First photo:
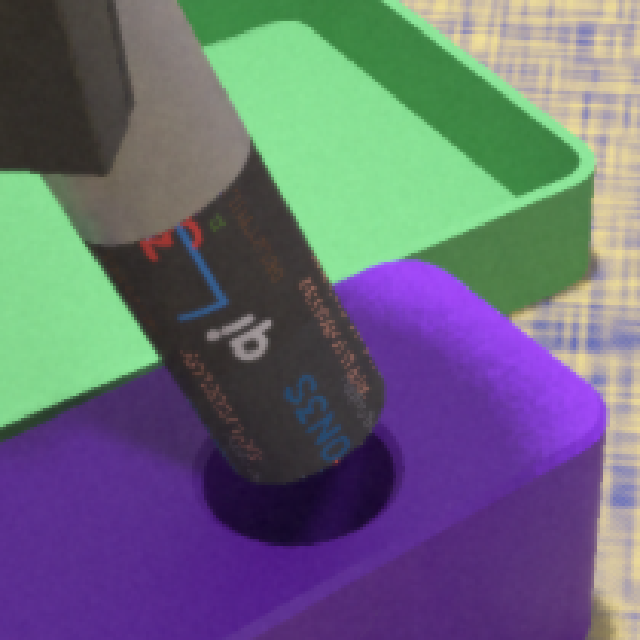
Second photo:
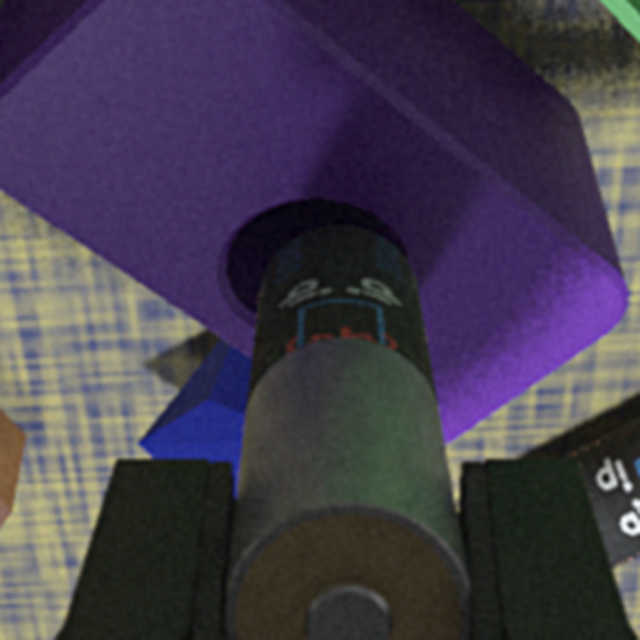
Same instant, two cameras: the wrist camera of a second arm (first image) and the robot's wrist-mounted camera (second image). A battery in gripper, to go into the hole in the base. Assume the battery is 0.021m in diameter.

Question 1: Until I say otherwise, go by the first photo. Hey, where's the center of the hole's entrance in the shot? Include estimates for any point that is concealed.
[298, 469]
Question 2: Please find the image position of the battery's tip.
[306, 421]
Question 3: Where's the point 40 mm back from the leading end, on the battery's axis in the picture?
[143, 150]
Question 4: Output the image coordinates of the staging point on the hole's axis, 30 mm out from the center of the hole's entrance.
[279, 268]
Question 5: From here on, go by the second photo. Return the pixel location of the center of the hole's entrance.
[313, 272]
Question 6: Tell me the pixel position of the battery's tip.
[339, 301]
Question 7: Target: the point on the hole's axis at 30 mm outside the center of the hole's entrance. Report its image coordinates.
[317, 450]
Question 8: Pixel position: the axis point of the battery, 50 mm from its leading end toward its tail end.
[344, 497]
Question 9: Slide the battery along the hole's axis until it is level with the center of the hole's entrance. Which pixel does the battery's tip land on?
[338, 276]
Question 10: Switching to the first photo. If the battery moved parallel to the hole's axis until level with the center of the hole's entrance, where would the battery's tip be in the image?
[309, 451]
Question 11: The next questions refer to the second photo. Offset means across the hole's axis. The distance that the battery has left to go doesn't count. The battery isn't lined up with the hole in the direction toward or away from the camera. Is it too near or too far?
Too far
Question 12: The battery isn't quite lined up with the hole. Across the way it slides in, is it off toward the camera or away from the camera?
away
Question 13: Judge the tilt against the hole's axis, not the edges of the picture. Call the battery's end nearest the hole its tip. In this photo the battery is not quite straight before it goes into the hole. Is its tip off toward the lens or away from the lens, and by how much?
Away from the lens, 22°
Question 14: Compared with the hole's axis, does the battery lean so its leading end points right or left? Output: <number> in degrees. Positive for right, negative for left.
+1
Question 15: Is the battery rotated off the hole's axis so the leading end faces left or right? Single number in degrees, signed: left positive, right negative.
-1
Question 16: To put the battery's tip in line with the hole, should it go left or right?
Left
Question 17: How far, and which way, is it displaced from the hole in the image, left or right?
3.3 mm right
